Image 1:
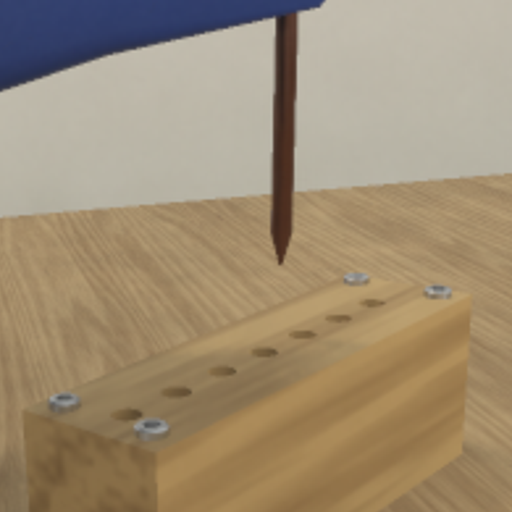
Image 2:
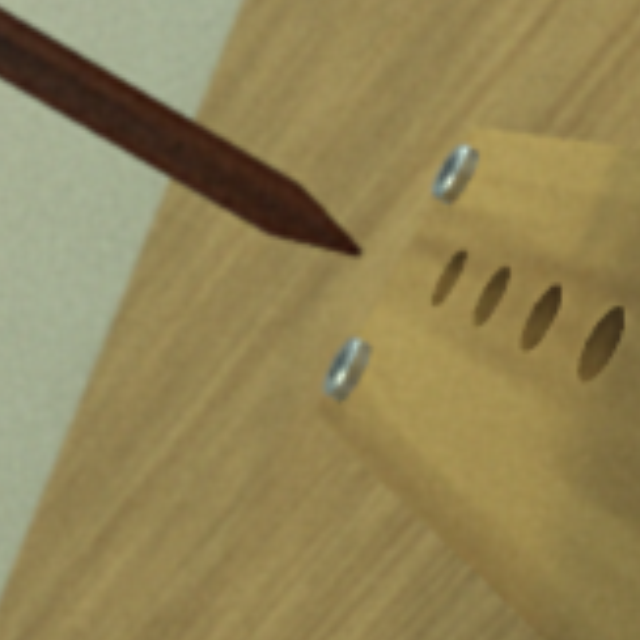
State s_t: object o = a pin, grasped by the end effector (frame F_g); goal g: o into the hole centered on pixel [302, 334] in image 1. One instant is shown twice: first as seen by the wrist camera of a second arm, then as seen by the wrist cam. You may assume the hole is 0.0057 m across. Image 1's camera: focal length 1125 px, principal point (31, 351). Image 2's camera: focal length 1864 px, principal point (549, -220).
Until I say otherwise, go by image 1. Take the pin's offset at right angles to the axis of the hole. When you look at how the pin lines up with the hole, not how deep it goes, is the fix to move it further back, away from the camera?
Yes

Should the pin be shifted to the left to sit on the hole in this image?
No

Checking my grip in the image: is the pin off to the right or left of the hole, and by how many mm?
Left, 4.5 mm
